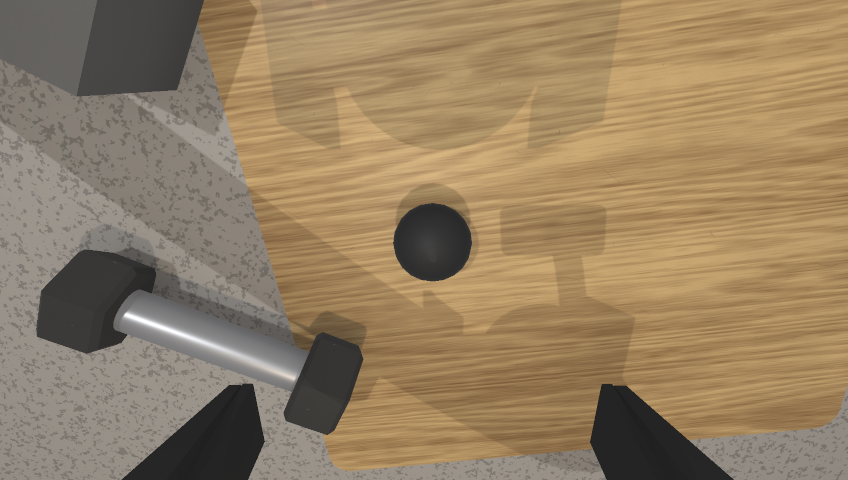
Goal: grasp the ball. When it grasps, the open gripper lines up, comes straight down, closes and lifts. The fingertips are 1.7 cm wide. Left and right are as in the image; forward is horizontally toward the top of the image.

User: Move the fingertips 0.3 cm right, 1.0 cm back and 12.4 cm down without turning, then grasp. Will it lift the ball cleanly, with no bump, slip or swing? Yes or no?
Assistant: Yes

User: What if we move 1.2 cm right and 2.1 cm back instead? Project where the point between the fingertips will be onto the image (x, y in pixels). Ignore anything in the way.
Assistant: (476, 478)

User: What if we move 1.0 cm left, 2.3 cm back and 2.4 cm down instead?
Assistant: (394, 409)

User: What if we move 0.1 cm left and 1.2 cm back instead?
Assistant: (422, 451)

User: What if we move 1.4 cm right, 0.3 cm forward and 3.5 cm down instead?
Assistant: (473, 317)

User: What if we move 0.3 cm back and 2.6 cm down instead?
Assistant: (426, 351)

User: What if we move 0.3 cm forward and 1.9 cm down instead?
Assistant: (426, 352)
